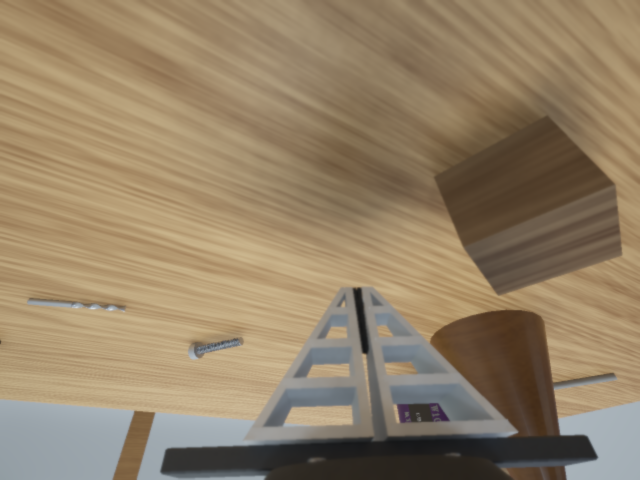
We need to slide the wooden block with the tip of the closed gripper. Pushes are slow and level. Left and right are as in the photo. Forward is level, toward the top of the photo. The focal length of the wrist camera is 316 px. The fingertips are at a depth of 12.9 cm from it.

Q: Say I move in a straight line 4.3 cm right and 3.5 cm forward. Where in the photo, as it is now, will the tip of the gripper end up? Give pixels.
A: (495, 229)

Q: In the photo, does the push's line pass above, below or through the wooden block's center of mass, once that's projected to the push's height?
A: Above it

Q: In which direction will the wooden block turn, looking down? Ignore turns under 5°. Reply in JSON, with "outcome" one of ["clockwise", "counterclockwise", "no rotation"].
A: {"outcome": "clockwise"}

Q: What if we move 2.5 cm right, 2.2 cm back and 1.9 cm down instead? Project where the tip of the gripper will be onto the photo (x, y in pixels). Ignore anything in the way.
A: (397, 278)

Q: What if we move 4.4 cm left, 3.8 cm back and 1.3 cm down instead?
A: (264, 309)
